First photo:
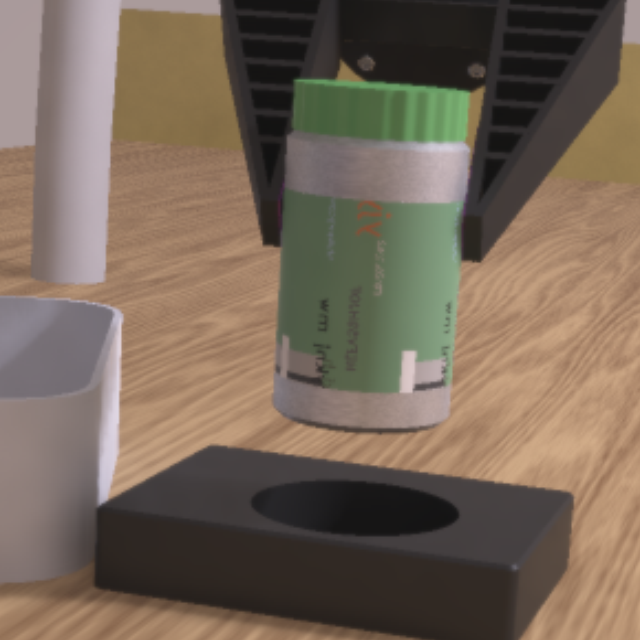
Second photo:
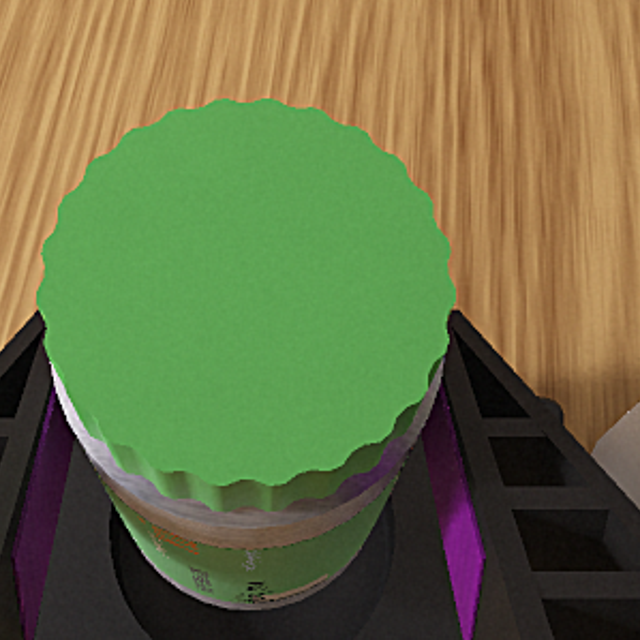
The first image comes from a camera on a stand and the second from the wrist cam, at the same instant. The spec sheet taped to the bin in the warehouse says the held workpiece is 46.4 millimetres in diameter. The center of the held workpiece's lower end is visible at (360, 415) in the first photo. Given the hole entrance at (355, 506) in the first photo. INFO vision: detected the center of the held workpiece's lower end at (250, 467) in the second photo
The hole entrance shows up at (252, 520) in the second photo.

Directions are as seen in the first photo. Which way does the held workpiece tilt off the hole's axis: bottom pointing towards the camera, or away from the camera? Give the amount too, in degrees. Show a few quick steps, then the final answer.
If it were straight, the held workpiece would be seen about 78° from end-on
It's seen about 78° from end-on
Its top leans 78 - 78 = 0°
Answer: 0°
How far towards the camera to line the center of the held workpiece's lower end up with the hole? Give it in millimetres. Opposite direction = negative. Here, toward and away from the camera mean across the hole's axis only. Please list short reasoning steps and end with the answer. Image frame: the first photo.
Bottom at (360, 415), hole at (355, 506)
Gap along the axis ≈ 26.1 mm
Pushed straight in, it lands at (354, 510)
Its miss has a component of 4.0 px towards the camera
Scale that way ≈ 0.98 px/mm
Offset = 4.0 / 0.98 = 4.1 mm
Answer: -4.1
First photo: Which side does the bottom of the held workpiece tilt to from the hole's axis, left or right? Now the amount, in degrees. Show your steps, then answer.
Bottom at (360, 415)
50 mm back along its center line: (373, 225)
If it were straight, that would be at (372, 225)
The difference has a component of 0.6 px right
At about 3.89 px/mm, that's 0.6 / 3.89 = 0.2 mm
Its top leans asin(0.2 / 50) = 0° that way
Answer: 0°
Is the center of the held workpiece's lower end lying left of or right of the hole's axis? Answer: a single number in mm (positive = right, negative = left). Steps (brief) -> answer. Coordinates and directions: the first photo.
Bottom at (360, 415), hole at (355, 506)
Gap along the axis ≈ 26.1 mm
Pushed straight in, it lands at (354, 510)
Its miss has a component of 0.7 px left
Scale that way ≈ 3.74 px/mm
Offset = 0.7 / 3.74 = 0.2 mm
Answer: -0.2
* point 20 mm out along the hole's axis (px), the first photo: (359, 434)
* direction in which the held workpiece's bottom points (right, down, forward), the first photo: [-0.07, 0.97, 0.23]
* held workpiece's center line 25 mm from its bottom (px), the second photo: (249, 428)
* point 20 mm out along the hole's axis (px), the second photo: (252, 498)
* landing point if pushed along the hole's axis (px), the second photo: (250, 498)
